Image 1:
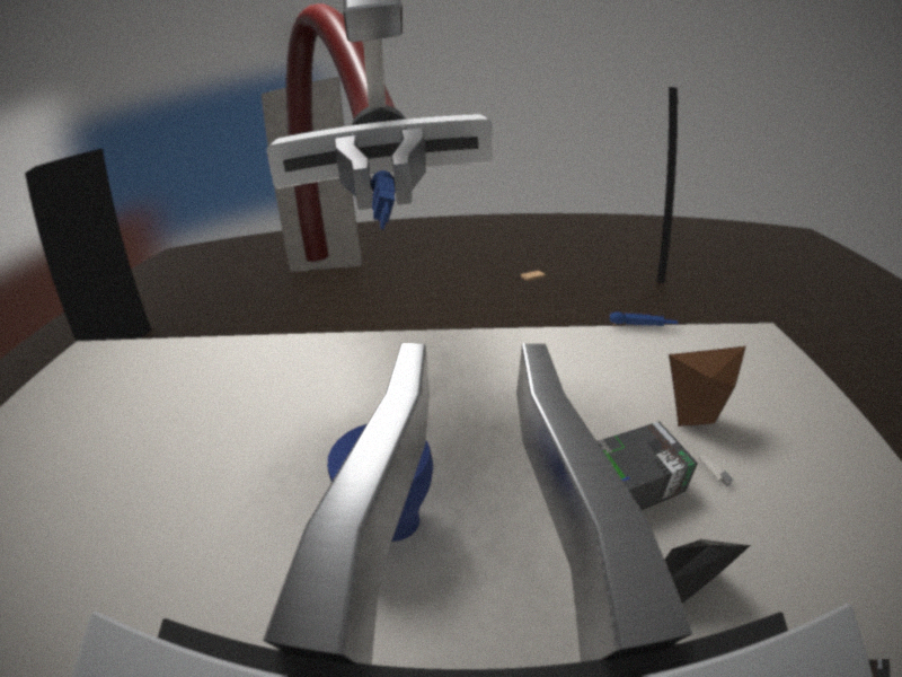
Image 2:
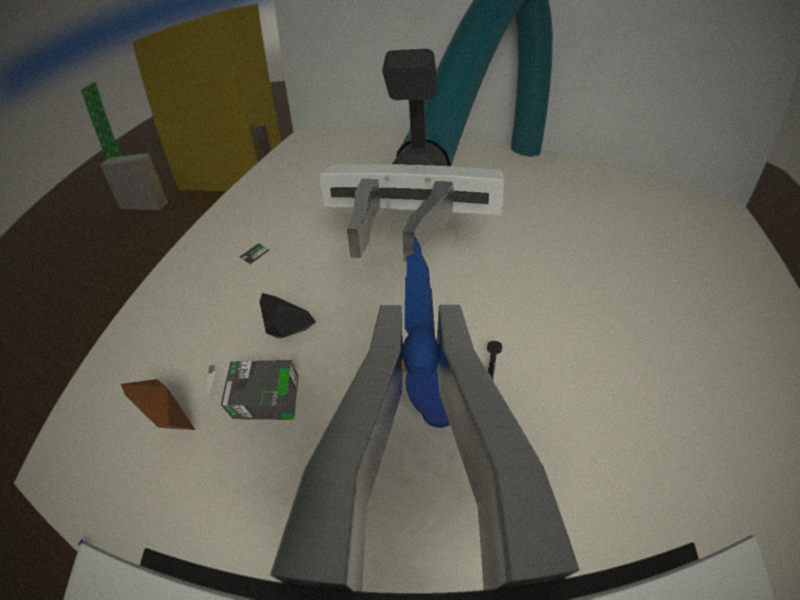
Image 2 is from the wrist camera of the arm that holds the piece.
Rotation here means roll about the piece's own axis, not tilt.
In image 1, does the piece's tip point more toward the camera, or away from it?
Toward

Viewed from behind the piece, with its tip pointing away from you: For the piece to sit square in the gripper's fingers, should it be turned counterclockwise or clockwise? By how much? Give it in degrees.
Clockwise, 22°

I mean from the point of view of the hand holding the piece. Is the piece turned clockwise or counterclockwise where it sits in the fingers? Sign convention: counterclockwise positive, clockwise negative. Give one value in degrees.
22

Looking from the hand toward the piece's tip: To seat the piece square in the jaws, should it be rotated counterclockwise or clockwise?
Clockwise
